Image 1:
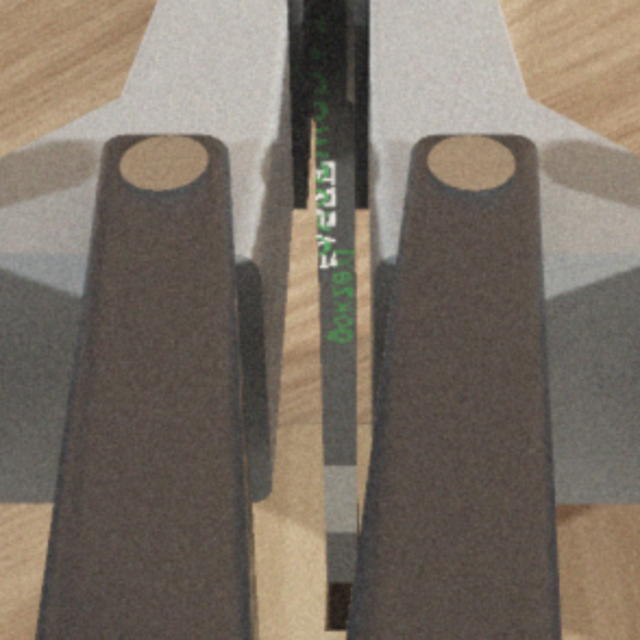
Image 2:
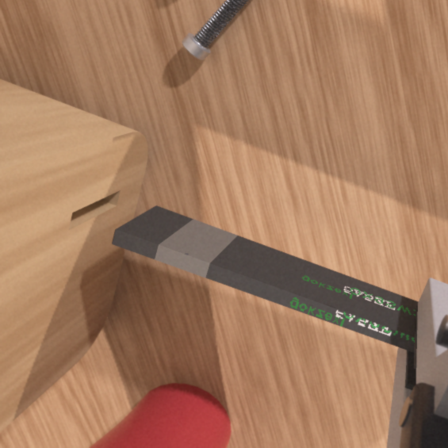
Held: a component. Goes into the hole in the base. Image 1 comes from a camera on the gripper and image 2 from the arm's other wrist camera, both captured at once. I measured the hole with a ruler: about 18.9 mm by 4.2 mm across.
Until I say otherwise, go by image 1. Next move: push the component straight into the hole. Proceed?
Yes. It's lined up and straight, so guide it straight in.
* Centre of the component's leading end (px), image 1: [342, 513]
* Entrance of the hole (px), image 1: [342, 558]
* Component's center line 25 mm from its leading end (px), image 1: [340, 370]
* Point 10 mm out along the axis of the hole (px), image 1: [342, 507]
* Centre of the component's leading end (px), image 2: [134, 223]
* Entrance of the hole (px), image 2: [96, 208]
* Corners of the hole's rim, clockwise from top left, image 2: [72, 212], [120, 190], [116, 205], [68, 230]
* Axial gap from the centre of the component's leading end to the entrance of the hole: 8.9 mm
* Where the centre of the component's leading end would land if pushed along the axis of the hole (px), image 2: [96, 209]
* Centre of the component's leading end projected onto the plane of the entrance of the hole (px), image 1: [343, 558]
